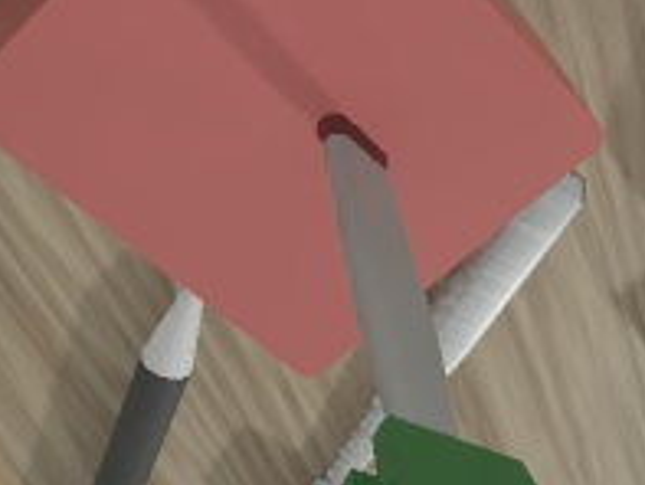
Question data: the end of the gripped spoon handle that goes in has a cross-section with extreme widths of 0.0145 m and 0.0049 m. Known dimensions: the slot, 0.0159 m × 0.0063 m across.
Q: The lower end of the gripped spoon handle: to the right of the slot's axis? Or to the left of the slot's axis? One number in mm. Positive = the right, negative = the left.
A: 0.0

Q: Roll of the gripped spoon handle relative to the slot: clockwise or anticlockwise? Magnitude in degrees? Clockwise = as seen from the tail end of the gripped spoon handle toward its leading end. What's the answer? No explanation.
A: anticlockwise, 2°

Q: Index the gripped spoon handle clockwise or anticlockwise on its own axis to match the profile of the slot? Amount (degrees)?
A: clockwise, 2°

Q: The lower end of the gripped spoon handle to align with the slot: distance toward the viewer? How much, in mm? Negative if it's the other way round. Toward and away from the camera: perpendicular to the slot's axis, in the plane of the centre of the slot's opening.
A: 0.0

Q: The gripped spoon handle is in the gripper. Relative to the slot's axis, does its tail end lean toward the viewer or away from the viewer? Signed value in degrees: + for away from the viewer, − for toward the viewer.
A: -2

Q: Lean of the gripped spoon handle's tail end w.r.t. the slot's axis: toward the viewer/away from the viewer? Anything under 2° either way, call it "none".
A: toward

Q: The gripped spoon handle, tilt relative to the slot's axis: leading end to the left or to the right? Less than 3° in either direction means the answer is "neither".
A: neither

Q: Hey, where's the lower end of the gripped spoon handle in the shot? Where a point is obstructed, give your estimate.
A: (354, 154)

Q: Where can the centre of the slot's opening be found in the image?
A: (352, 146)

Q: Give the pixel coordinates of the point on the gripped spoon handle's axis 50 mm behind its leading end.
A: (395, 317)

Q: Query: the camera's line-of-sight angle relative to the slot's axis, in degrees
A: 29°

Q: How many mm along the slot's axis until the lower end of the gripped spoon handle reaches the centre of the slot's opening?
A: 2.7 mm

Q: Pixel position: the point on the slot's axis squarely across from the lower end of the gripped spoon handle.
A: (354, 154)

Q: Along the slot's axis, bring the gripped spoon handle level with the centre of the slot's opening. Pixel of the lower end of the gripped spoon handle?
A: (352, 147)
